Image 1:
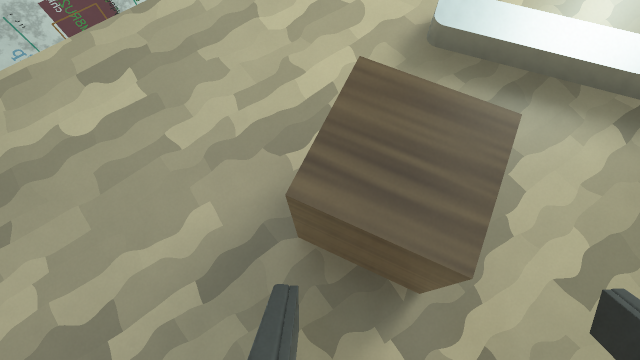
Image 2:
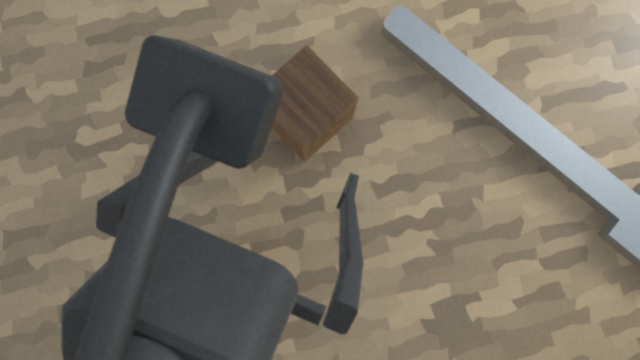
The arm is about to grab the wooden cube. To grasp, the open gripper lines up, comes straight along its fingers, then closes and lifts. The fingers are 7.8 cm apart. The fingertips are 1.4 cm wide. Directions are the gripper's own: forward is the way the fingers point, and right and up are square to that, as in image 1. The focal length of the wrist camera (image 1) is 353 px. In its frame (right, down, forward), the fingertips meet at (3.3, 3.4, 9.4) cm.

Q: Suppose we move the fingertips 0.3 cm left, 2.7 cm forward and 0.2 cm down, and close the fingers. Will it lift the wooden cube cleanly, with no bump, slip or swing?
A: No
